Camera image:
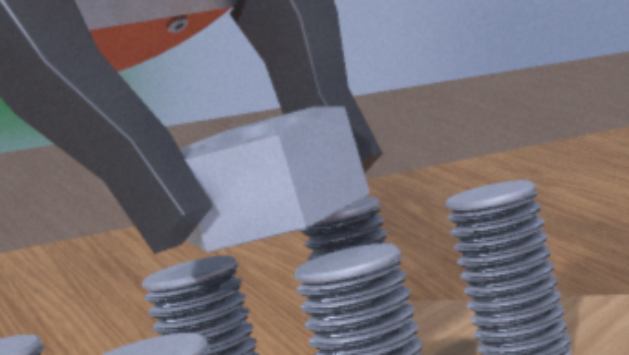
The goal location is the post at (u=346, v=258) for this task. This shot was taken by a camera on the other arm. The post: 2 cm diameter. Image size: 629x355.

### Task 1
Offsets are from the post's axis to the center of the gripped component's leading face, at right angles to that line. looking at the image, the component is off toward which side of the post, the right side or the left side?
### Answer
the left side

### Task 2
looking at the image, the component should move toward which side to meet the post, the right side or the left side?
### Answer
the right side

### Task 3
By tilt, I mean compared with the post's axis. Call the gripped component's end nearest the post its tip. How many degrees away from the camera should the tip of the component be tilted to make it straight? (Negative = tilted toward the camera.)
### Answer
-2.1°

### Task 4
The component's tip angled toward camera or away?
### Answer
away

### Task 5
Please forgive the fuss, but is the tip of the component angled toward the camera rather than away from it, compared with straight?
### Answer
No

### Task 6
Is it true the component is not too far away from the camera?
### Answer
No

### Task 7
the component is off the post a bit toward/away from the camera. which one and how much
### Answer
away, 13.8 mm

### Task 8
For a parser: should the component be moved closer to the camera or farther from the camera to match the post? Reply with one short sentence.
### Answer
It should be moved closer to the camera.

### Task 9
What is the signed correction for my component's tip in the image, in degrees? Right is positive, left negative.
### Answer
-3.2°

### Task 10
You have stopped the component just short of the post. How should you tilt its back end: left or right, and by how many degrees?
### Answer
Right, 3.2°
